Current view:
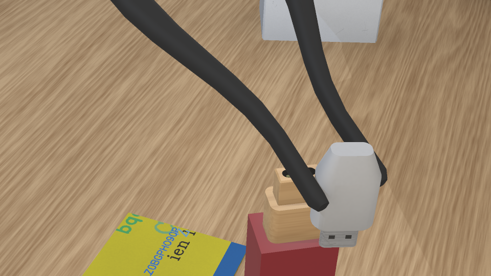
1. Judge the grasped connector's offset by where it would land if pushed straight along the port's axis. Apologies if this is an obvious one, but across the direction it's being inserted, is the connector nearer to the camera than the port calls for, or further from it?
nearer
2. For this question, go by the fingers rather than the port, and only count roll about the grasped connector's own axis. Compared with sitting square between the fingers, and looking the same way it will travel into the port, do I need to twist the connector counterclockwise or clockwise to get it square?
counterclockwise
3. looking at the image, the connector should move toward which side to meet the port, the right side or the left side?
the left side
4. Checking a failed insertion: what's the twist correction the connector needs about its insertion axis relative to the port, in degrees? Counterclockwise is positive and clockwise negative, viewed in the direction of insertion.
8°
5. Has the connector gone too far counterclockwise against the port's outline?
No
